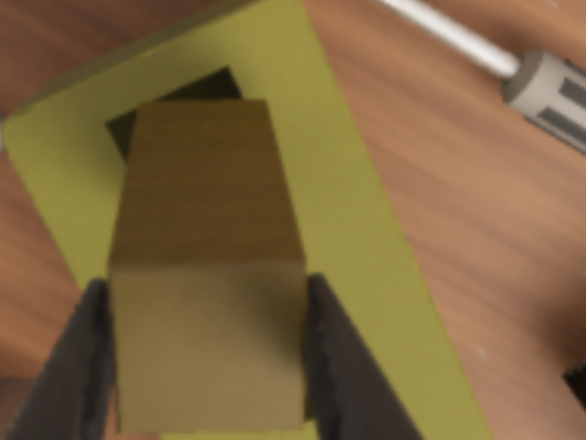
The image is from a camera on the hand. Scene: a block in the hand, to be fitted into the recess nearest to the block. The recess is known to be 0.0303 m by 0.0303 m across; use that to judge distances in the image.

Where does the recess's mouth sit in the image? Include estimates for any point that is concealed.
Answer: [195, 155]
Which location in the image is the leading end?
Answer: [204, 159]
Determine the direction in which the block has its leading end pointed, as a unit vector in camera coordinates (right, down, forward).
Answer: [0.00, -0.36, 0.93]
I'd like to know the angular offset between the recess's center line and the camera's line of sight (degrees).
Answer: 14
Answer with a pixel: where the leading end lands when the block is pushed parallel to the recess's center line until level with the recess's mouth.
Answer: [204, 155]
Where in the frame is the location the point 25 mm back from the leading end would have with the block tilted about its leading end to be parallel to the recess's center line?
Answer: [199, 191]
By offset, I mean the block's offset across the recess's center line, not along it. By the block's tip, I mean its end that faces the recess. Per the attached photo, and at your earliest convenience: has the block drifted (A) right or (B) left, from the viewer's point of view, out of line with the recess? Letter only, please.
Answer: A
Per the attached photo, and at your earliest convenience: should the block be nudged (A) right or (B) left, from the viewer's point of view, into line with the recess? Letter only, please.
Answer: B
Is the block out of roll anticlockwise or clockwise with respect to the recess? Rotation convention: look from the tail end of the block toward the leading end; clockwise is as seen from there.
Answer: Clockwise
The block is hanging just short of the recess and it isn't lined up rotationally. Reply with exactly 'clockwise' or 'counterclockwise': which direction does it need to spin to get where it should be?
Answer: counterclockwise
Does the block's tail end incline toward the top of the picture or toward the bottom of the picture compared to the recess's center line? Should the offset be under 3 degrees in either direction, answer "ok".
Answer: Down
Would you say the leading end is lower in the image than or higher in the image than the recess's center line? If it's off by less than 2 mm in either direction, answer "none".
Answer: none
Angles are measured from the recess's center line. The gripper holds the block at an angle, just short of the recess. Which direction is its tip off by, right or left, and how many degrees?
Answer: Left, 3 degrees
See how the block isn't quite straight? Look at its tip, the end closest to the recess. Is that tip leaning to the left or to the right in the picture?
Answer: Left
